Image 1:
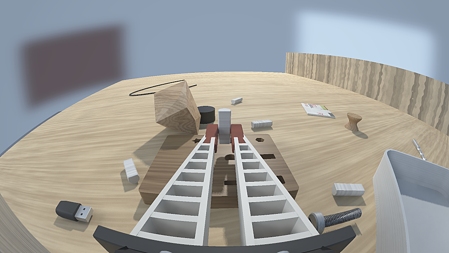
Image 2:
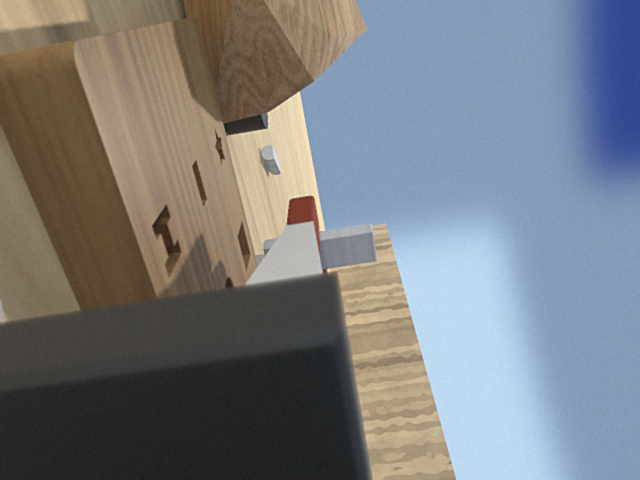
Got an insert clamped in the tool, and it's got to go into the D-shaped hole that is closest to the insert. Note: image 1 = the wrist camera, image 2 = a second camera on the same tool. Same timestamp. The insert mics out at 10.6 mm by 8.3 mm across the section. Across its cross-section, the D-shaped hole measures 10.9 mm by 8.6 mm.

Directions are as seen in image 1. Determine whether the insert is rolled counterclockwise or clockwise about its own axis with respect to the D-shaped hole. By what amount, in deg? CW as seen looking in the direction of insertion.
2 degrees clockwise
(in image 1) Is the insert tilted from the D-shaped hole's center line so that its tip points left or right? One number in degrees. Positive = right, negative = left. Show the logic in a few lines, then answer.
Tip at (224, 142)
20 mm back along its center line: (224, 121)
If it were straight, that would be at (224, 121)
The difference has a component of 0.1 px left
At about 1.2 px/mm, that's 0.1 / 1.2 = 0.1 mm
Its back end leans asin(0.1 / 20) = 0° that way
Answer: 0
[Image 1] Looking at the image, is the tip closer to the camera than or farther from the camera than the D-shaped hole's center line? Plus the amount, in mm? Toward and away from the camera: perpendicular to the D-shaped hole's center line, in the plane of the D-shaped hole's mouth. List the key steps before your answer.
Image 1: tip at (224, 142), D-shaped hole at (230, 157)
Image 2: tip at (267, 258), D-shaped hole at (231, 297)
Let g be the gap along the axis, d the offset away from image 1's camera, and s the offset to the right in image 1
s ≈ -5.9 mm
In image 1 it looks 13.3 mm out along the axis: 0.83 g + 0.56 d + 0.01 s = 13.3
In image 2 it looks 11.2 mm out along the axis: 0.97 g + 0.2 d + 0.1 s = 11.2
Solving: g = 10.4 mm, d = 8.4 mm
Answer: 8.4 mm farther
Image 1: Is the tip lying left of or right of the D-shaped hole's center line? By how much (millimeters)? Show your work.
Tip at (224, 142), D-shaped hole at (230, 157)
Gap along the axis ≈ 10.3 mm
Pushed straight in, it lands at (224, 152)
Its miss has a component of 6.6 px left
Scale that way ≈ 1.13 px/mm
Offset = 6.6 / 1.13 = 5.8 mm
Answer: 5.8 mm left
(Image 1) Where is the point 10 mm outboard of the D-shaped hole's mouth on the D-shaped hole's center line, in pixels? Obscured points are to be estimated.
(231, 147)
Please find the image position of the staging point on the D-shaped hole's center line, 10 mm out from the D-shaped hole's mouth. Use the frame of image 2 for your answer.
(268, 292)
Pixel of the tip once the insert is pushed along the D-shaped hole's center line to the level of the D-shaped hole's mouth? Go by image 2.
(231, 264)
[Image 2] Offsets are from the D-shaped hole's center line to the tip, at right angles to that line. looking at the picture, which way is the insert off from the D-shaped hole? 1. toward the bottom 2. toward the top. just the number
2
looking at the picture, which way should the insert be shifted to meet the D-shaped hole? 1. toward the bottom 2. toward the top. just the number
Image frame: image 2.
1
